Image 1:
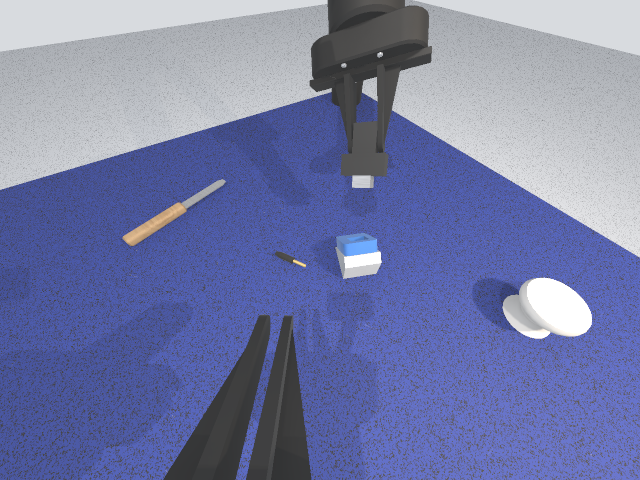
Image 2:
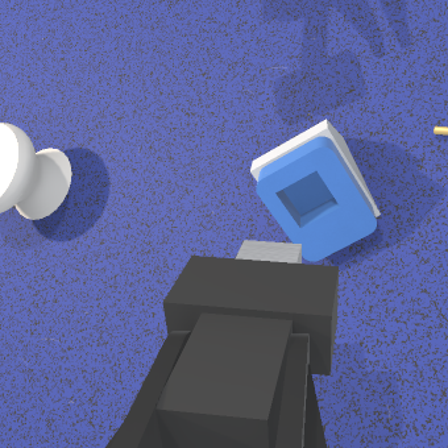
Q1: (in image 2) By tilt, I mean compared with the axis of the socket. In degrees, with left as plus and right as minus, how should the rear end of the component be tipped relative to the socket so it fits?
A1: -8°
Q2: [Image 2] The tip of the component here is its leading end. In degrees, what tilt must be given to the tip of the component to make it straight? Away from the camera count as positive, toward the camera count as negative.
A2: +2°
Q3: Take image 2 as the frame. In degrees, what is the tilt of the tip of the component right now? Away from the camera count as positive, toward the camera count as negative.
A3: -2°
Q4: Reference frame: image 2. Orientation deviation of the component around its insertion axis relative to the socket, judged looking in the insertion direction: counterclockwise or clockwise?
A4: clockwise
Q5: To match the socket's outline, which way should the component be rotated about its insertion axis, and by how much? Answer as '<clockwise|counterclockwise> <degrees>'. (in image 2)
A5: counterclockwise 31
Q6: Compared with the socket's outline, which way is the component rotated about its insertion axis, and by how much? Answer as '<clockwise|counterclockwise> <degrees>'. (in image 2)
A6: clockwise 31
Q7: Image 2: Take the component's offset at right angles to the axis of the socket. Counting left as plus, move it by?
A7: -12.1 mm
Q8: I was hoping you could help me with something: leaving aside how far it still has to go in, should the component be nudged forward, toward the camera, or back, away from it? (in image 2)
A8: back
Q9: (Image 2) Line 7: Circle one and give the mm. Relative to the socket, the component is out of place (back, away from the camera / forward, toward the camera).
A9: Forward, toward the camera, 5.0 mm
